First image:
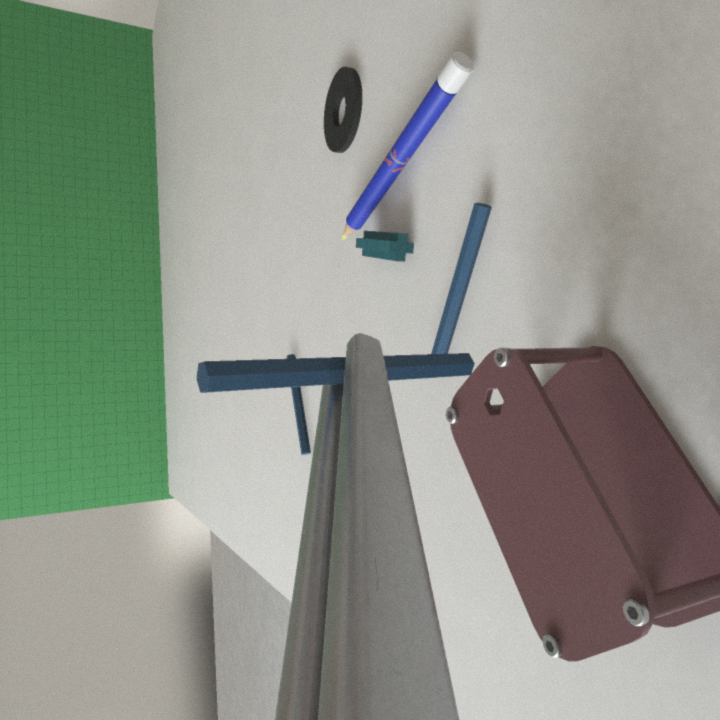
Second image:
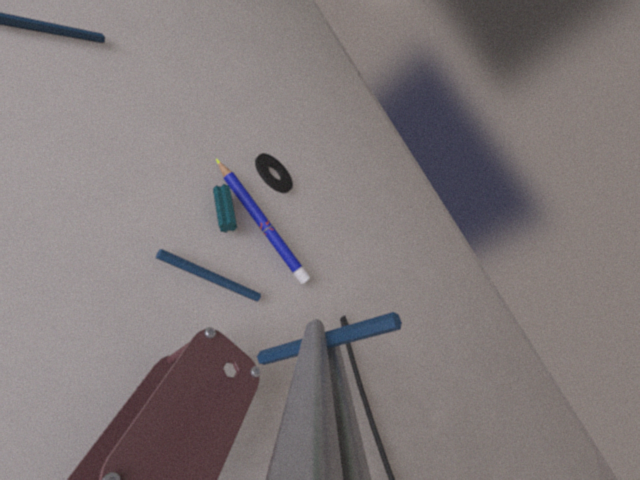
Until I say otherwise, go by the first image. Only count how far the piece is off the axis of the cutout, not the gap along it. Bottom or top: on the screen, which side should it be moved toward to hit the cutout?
bottom
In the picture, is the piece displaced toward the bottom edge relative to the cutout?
No
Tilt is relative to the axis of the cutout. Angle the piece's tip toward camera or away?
toward
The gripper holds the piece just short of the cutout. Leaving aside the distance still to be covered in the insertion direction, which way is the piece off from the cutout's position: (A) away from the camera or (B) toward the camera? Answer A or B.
B
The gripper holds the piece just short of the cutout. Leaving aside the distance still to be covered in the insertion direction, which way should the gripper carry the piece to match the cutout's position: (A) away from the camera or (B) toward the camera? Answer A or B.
A
